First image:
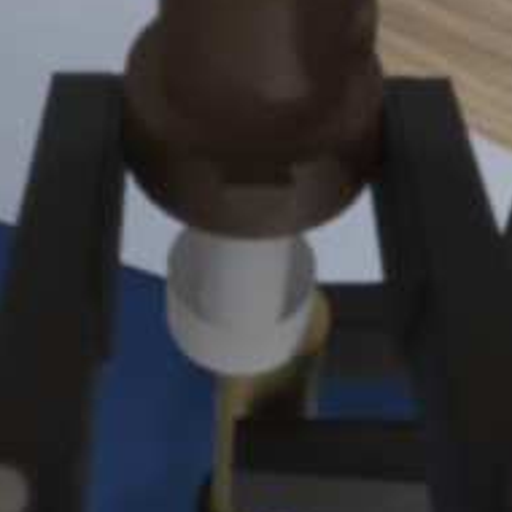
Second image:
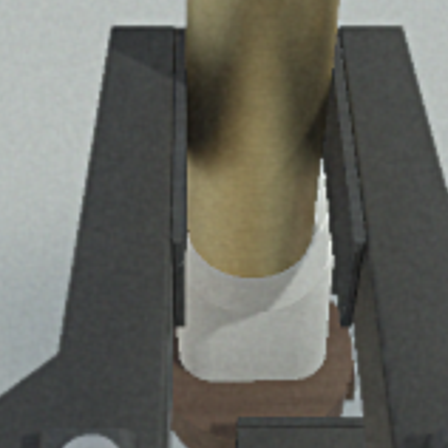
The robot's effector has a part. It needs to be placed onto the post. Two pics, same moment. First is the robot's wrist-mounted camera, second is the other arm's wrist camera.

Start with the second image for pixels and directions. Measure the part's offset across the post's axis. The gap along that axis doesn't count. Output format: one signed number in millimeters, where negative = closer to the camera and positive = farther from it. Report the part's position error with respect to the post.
4.6
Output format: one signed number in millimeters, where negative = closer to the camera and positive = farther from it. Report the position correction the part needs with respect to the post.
-4.6
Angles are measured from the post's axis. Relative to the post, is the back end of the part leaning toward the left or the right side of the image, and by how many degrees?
Toward the right side, 2 degrees
